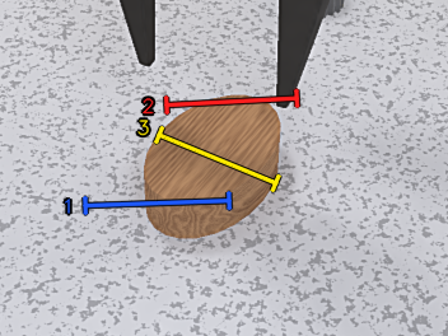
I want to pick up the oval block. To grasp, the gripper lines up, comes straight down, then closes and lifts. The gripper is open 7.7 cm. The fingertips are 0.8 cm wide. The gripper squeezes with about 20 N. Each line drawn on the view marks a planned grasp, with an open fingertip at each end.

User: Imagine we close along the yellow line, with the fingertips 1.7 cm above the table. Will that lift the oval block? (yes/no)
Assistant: yes
